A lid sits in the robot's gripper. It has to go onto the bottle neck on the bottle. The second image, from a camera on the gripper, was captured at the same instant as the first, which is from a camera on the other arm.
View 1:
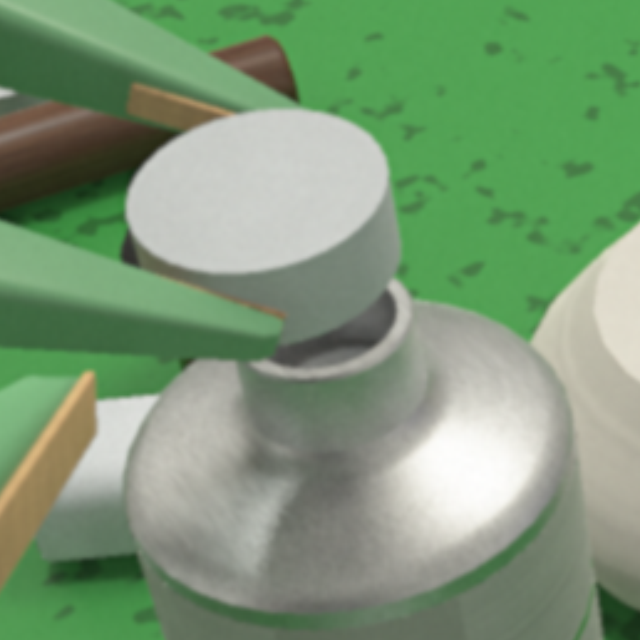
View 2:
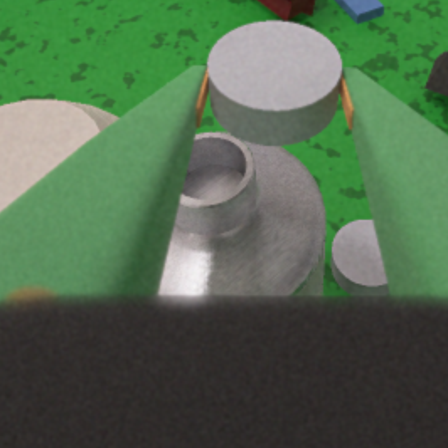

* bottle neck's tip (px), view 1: [321, 319]
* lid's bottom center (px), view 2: [274, 98]
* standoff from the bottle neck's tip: 22.3 mm
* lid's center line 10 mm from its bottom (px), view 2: [274, 65]
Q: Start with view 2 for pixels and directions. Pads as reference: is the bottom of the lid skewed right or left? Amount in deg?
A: 0°
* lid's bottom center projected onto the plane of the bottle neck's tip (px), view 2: [276, 160]
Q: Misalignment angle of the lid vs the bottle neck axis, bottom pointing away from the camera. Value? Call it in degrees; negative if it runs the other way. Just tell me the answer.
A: -1
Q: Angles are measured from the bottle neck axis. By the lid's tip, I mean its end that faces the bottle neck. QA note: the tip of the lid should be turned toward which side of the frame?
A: Right
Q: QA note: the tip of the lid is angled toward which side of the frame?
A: Left
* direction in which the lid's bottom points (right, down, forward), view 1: [0.06, 0.75, 0.65]
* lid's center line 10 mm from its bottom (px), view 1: [259, 194]
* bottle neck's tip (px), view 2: [207, 166]
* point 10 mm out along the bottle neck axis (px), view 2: [203, 140]
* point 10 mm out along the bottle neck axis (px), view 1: [308, 256]
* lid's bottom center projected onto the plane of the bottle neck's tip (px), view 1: [308, 409]
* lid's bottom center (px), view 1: [275, 263]
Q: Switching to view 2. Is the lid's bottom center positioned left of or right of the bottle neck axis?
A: right
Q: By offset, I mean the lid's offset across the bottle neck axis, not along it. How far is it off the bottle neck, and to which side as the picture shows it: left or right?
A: 17.1 mm to the right
